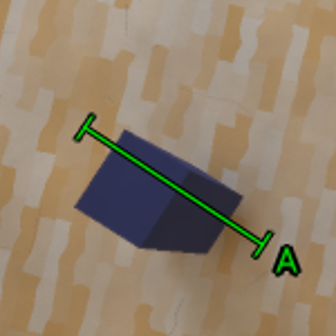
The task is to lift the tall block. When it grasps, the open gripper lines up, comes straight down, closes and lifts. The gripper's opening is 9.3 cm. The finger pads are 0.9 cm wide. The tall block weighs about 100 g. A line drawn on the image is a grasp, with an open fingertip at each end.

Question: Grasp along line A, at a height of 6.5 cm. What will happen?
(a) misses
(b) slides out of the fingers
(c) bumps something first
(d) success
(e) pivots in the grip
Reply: d
